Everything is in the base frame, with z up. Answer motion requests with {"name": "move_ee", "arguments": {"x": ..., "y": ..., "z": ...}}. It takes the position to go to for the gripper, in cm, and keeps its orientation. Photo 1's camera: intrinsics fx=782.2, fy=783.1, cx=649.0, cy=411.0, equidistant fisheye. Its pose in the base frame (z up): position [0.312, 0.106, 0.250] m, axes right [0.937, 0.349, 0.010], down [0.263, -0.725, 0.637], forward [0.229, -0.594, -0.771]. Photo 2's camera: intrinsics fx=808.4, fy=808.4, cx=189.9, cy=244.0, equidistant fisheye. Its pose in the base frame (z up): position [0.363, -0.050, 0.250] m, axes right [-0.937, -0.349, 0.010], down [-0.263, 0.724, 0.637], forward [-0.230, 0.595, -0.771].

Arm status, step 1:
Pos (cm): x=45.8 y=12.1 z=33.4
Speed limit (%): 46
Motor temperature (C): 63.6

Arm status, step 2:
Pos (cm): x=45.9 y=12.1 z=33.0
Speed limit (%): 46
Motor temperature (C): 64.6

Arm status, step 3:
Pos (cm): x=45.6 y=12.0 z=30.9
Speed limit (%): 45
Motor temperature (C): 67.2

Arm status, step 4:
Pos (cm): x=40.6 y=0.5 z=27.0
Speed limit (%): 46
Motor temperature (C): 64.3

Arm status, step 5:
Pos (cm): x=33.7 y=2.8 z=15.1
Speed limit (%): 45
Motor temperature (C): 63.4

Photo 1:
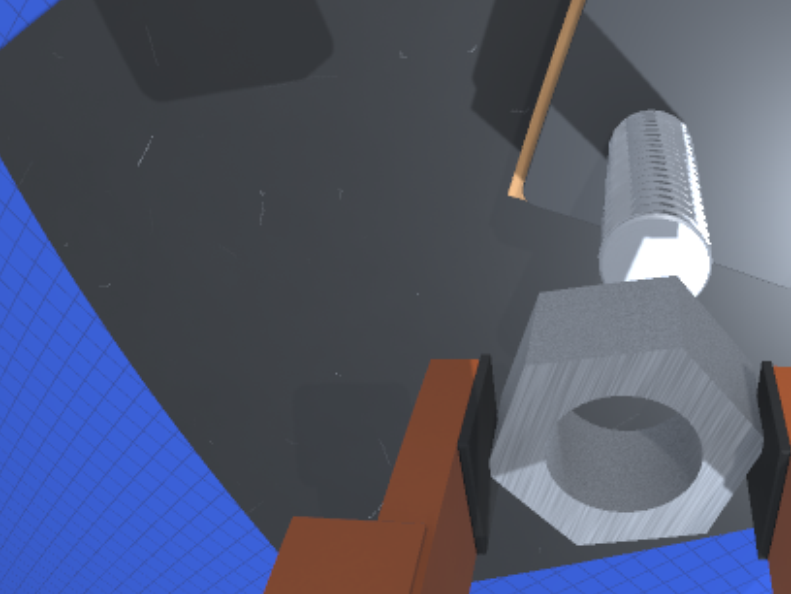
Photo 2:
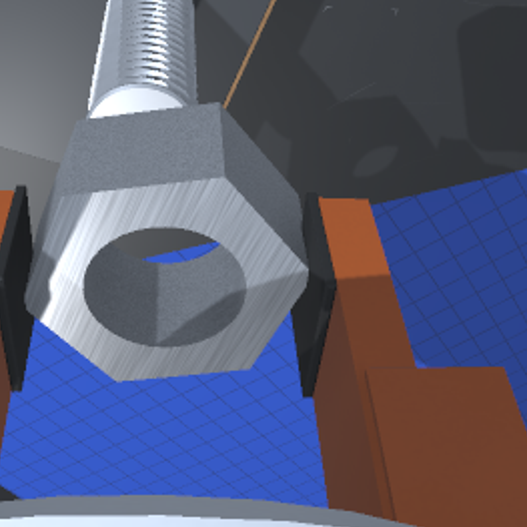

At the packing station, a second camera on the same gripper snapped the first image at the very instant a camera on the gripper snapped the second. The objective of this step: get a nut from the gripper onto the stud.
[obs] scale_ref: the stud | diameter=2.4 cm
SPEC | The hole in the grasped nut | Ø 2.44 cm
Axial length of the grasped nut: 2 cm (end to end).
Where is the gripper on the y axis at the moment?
2.8
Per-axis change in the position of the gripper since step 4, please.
x=-6.9 y=2.3 z=-11.9
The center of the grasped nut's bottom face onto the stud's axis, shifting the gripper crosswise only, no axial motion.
{"name": "move_ee", "arguments": {"x": 34.1, "y": 3.4, "z": 15.1}}
